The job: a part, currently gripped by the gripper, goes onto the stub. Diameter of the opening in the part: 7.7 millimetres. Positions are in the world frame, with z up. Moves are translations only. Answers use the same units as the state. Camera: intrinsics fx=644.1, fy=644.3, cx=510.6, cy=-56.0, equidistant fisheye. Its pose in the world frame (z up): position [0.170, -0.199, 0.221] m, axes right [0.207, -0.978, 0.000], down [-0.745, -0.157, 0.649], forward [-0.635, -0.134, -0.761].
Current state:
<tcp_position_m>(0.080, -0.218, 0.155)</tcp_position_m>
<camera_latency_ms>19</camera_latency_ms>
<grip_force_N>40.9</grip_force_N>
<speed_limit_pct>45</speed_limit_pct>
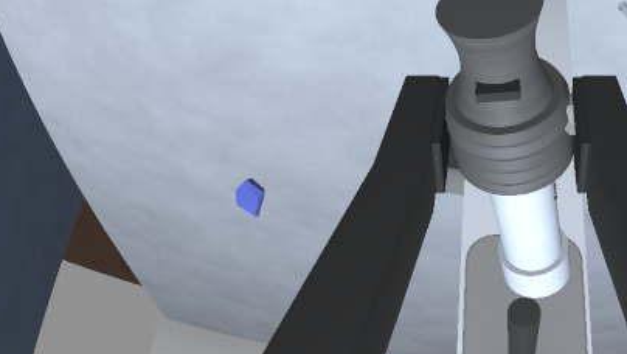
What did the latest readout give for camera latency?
19 ms
